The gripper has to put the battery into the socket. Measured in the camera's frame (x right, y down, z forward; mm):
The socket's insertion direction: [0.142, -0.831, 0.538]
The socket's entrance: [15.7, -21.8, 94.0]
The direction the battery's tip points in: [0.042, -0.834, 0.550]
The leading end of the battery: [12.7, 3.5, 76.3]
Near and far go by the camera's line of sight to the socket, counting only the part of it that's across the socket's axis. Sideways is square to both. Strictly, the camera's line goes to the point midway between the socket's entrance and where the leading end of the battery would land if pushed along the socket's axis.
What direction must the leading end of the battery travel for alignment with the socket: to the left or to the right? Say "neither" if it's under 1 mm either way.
left
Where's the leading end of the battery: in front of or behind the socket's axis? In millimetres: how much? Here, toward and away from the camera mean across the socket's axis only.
in front, 1 mm
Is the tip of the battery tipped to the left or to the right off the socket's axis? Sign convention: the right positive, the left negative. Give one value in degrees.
-6
